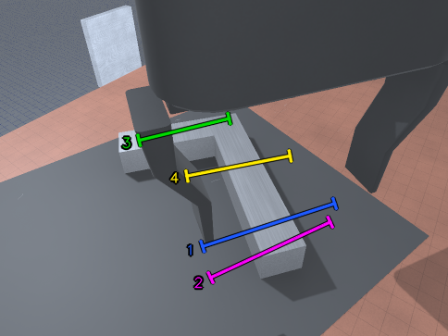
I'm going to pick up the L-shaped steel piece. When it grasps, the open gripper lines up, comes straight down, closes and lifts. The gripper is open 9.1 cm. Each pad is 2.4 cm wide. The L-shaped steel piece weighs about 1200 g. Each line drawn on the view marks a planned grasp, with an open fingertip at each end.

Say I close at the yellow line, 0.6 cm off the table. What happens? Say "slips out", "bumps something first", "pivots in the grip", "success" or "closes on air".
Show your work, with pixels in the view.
Open fingertips: (186, 175) and (290, 155)
Way in: clear.
The fingers overlap it by 1.8 cm from their tips.
Width at the pads: 2.7 cm
Once gripped, the pads press on it head-on.
Weight: about 1200 g
Center of mass: (215, 165), 1.8 cm horizontally from the middle of where it's gripped
The pads can hold that.
Answer: success
